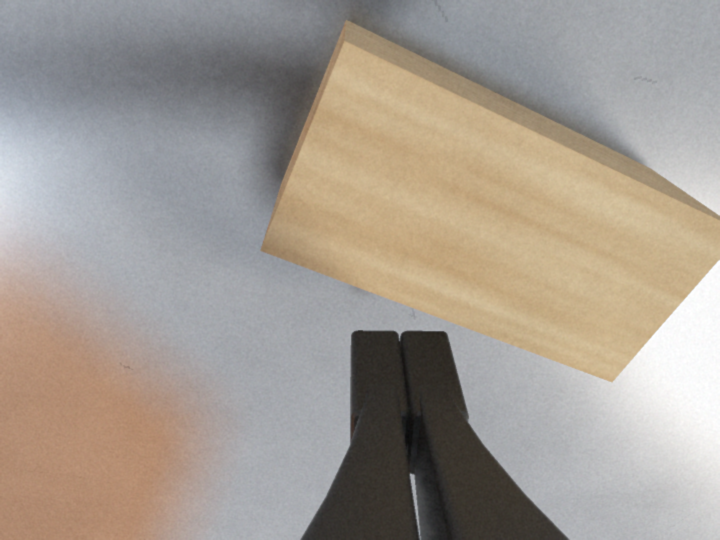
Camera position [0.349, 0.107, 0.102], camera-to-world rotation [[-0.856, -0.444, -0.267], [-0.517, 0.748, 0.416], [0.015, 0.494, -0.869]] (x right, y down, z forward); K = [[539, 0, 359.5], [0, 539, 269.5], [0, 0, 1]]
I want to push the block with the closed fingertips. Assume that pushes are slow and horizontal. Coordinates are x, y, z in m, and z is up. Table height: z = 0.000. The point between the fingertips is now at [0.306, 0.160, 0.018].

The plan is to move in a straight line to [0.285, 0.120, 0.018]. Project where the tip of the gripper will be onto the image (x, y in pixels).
[625, 252]

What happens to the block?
It slides, and turns counterclockwise by about 35° (seen from above).

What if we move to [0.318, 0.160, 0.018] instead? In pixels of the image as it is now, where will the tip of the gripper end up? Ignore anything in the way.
[346, 334]
